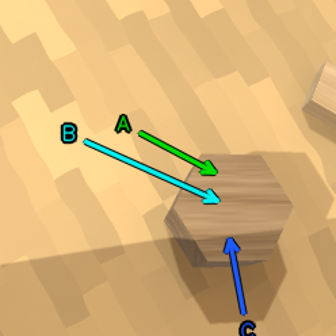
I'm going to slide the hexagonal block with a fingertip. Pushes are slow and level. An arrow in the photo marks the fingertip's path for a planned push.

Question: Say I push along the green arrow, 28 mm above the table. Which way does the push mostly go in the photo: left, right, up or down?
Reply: right

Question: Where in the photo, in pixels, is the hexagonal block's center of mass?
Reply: (226, 213)

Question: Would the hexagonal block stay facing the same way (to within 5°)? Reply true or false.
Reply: false
